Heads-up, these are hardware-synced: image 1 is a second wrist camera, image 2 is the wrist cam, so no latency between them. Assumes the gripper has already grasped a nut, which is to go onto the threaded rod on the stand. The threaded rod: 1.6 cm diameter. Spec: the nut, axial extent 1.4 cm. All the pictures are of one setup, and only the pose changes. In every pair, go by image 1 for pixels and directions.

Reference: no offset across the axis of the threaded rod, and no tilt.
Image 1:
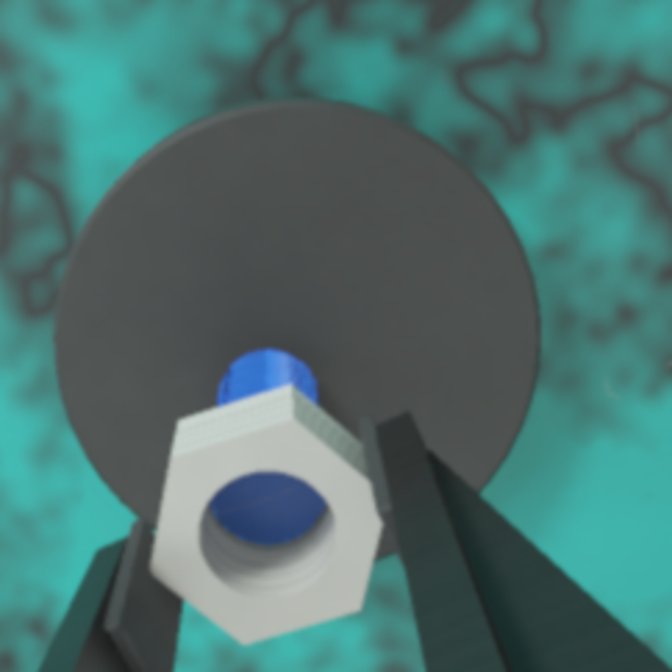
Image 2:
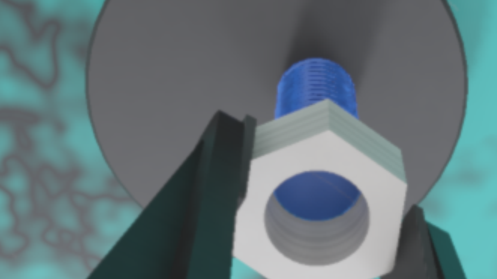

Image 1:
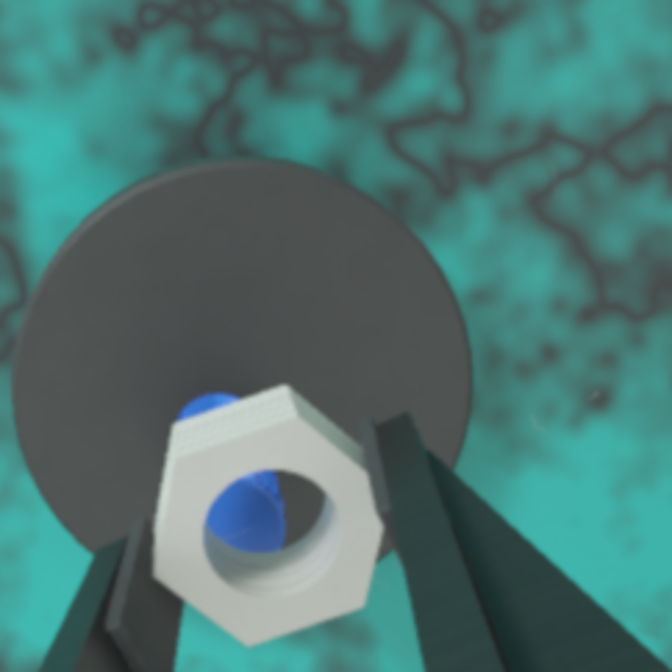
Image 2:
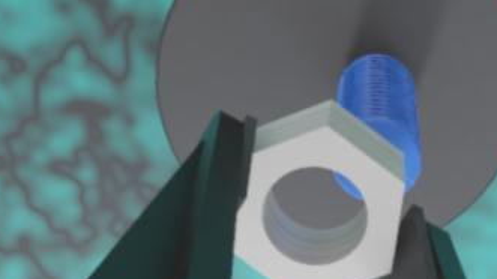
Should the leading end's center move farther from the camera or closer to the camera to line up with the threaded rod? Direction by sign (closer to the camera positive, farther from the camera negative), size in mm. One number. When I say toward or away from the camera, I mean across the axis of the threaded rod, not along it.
-7.6
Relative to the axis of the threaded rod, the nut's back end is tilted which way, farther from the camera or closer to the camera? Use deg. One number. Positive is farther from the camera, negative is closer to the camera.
0
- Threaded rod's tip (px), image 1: (228, 531)
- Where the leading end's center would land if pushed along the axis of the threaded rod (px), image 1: (258, 473)
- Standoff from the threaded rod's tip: 7.8 mm

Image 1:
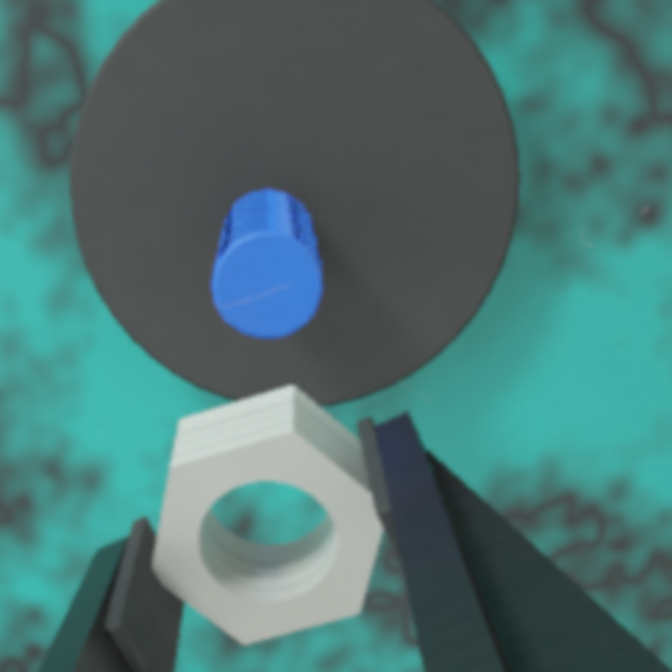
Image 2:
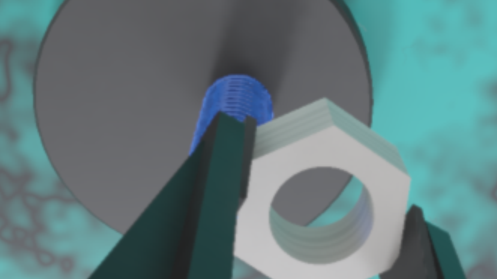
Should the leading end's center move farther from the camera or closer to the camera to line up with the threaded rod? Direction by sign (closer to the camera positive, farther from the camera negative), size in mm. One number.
20.7
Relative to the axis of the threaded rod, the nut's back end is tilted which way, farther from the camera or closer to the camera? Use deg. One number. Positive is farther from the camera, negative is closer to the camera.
5
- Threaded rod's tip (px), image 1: (267, 286)
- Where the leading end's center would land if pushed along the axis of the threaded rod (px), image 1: (269, 425)
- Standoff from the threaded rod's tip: 25.2 mm

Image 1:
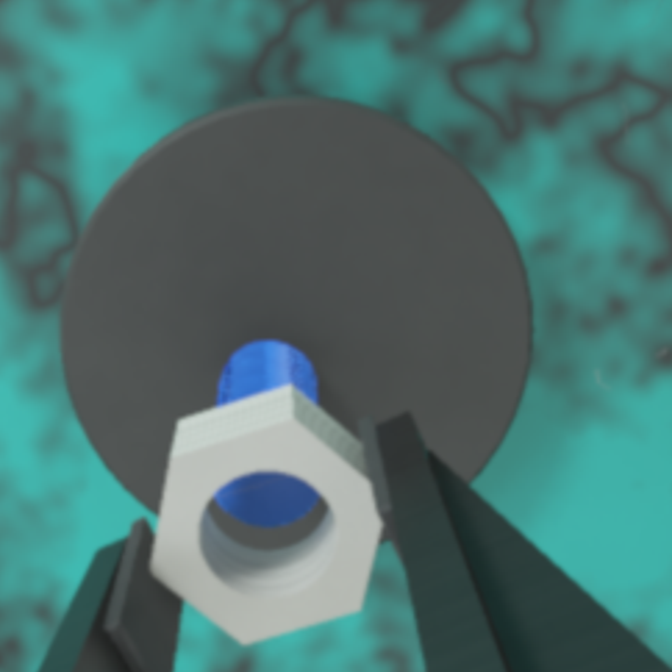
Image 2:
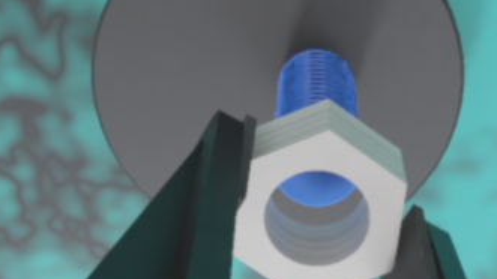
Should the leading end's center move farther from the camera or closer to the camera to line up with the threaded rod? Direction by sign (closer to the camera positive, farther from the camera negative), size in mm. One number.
0.0
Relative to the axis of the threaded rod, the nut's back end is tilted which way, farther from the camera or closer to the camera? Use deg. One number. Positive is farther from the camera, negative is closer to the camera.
0
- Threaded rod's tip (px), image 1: (267, 475)
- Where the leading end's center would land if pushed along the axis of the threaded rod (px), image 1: (267, 475)
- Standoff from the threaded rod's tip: 6.0 mm

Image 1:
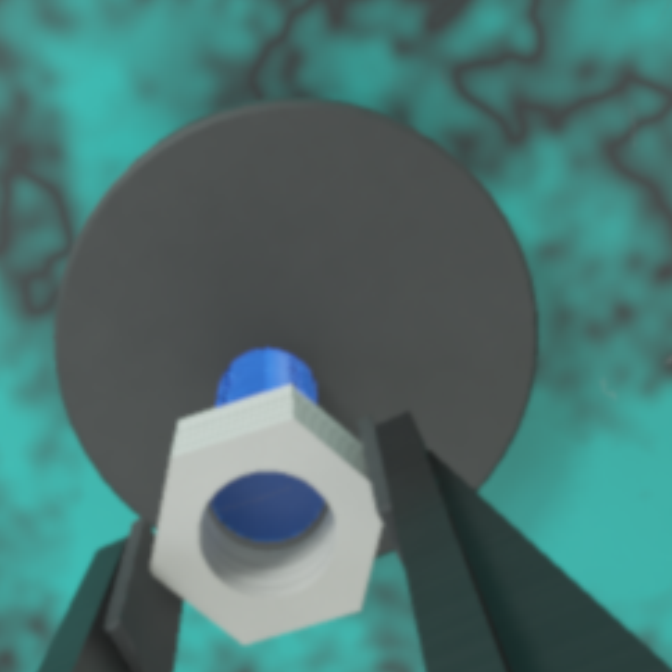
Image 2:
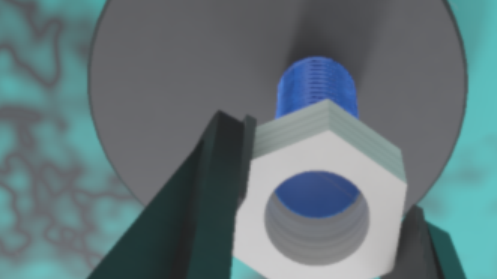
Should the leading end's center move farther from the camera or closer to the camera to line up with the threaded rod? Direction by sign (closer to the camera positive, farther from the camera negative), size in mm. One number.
0.0
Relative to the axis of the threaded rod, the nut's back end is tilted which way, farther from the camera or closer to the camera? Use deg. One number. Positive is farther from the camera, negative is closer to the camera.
0
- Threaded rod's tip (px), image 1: (267, 489)
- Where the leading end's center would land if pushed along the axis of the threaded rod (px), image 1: (267, 488)
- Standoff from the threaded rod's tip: 1.2 mm
